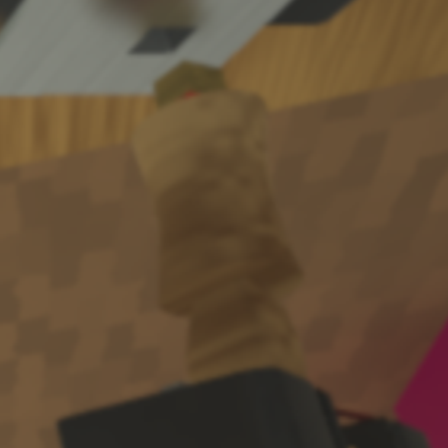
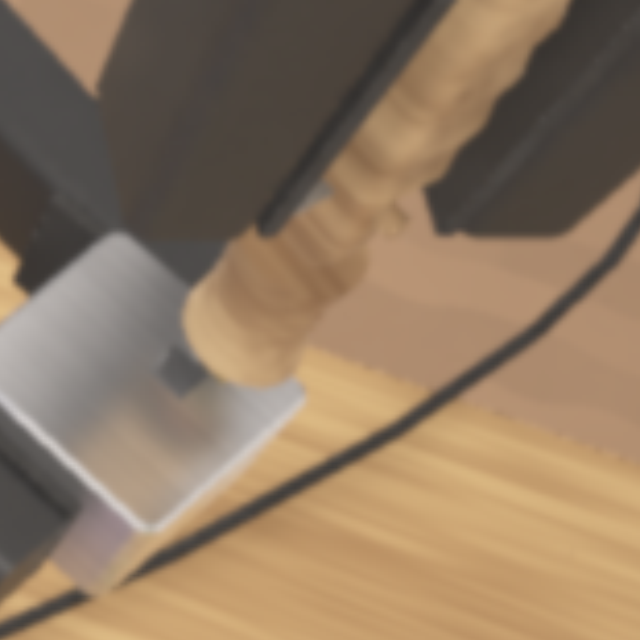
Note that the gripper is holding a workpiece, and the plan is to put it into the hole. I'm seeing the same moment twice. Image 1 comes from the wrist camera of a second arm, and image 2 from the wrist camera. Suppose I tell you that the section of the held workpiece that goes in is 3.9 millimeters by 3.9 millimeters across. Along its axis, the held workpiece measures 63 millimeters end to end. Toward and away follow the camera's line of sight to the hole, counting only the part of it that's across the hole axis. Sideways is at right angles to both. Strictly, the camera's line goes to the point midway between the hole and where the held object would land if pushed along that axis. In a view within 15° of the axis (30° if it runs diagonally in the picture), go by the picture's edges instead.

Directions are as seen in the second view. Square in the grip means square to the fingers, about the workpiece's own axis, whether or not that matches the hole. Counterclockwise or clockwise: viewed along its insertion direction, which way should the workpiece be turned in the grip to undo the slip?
It should be turned clockwise in the grip.

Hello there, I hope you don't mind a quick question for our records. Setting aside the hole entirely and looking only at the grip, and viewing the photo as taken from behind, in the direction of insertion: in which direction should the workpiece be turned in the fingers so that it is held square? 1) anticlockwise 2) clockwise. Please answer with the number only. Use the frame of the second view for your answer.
2

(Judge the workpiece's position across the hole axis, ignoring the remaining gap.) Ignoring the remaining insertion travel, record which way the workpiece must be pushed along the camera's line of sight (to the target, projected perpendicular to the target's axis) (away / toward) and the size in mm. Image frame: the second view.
Toward, 2 mm

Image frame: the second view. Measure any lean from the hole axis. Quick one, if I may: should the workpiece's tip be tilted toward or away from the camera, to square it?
Toward

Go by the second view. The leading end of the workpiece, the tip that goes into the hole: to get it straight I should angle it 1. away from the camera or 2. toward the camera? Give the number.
2

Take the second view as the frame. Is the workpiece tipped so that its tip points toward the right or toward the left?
Its tip points toward the right.

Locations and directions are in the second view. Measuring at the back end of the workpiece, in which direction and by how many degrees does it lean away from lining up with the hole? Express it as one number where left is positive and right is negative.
+3°
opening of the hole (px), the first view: (162, 40)
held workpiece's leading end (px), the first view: (186, 74)
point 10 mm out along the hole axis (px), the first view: (190, 136)
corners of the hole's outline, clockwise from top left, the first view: (150, 27), (198, 27), (173, 53), (126, 54)
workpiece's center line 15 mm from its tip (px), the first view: (214, 218)
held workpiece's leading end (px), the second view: (225, 358)
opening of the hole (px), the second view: (178, 372)
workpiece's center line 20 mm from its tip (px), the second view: (294, 250)
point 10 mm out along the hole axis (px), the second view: (218, 317)
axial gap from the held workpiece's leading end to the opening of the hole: 2 mm
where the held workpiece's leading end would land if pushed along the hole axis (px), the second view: (216, 370)
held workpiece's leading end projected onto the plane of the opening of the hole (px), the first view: (180, 54)

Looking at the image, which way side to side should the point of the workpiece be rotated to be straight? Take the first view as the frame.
Left

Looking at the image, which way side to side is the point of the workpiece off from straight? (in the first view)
Right

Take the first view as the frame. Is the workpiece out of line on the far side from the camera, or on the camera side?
On the far side from the camera, 4 mm.

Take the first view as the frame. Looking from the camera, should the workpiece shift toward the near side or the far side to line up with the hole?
Near side
